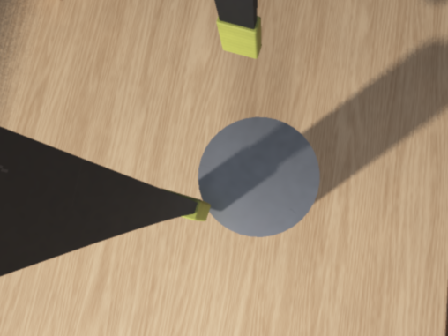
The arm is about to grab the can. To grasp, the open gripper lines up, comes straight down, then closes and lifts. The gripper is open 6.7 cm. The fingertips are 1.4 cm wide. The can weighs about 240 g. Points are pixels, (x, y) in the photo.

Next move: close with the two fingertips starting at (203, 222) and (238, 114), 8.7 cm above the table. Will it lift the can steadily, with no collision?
No
